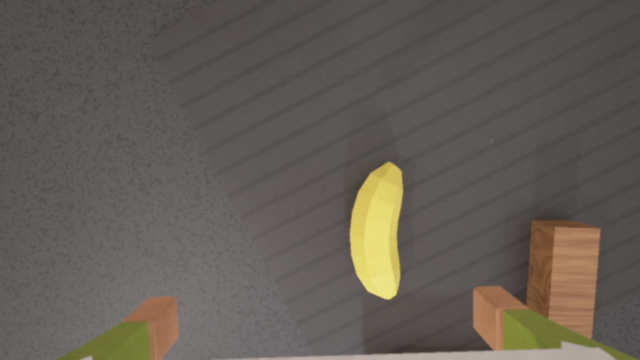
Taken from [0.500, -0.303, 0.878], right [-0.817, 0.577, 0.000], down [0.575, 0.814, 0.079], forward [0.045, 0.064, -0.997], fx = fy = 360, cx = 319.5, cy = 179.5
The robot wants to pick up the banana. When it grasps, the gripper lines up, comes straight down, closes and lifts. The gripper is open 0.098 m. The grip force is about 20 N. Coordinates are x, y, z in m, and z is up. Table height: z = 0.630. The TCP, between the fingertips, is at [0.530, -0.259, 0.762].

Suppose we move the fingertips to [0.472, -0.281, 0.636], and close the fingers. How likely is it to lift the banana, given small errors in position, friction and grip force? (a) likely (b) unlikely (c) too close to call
b

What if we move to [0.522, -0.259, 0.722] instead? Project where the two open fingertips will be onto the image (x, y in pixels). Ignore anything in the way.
[228, 265] and [449, 258]

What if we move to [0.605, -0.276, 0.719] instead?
[61, 337] and [274, 330]

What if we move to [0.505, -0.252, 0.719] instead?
[268, 253] and [486, 246]

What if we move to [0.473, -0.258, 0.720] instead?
[319, 204] and [541, 197]

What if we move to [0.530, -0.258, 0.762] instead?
[179, 318] and [473, 309]

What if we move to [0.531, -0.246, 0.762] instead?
[197, 349] and [489, 340]

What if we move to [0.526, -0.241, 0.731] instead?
[239, 312] and [472, 304]

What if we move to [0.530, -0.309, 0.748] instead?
[110, 190] and [380, 181]
